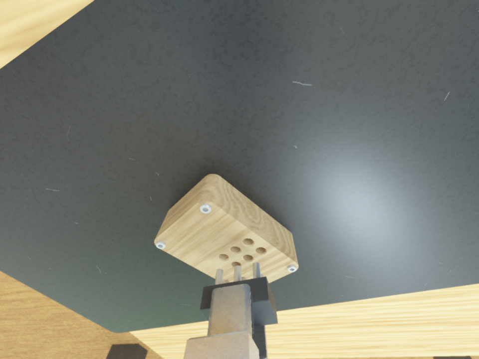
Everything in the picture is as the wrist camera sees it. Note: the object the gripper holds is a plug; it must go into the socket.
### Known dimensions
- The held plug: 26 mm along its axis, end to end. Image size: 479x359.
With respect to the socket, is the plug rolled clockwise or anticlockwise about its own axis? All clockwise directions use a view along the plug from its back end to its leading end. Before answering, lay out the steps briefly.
Across its leading end, its midline runs from (220, 276) to (260, 269)
Matched to the socket, that would run from (226, 282) to (255, 263)
So it's rolled about 30° clockwise
Answer: Clockwise
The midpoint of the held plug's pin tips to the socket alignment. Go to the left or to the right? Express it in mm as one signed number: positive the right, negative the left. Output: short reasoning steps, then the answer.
Leading end at (240, 273), socket at (241, 254)
Gap along the axis ≈ 11.1 mm
Pushed straight in, it lands at (241, 258)
Its miss has a component of 0.2 px to the left
Scale that way ≈ 1.45 px/mm
Offset = 0.2 / 1.45 = 0.1 mm
Answer: 0.1
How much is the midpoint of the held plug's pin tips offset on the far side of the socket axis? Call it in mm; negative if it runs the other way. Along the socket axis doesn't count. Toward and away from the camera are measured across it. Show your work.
Leading end at (240, 273), socket at (241, 254)
Gap along the axis ≈ 11.1 mm
Pushed straight in, it lands at (241, 258)
Its miss has a component of 3.8 px further from the camera
Scale that way ≈ 0.88 px/mm
Offset = 3.8 / 0.88 = 4.3 mm
Answer: 4.3
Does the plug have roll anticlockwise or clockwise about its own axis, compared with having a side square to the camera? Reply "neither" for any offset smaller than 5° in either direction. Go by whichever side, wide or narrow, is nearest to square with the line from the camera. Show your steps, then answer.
Across its leading end, its midline runs from (220, 276) to (260, 269)
Square to the camera, that would run from (219, 273) to (261, 273)
So it's rolled about 16° anticlockwise
Answer: Anticlockwise
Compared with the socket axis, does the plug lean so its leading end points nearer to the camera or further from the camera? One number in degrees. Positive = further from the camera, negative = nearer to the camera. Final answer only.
4
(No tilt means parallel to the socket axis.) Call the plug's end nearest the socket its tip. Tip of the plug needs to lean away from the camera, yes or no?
No
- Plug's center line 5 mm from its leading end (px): (240, 280)
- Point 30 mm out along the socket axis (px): (239, 300)
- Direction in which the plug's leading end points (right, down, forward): [0.01, -0.52, 0.85]
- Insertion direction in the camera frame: [0.05, -0.57, 0.82]
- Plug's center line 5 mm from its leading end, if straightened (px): (240, 280)
